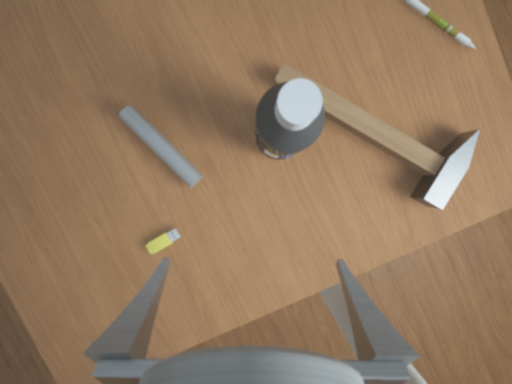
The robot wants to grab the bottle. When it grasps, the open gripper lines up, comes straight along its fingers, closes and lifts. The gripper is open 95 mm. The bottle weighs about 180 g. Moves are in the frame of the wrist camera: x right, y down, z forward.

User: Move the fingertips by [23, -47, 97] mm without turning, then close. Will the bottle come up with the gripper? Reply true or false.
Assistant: false
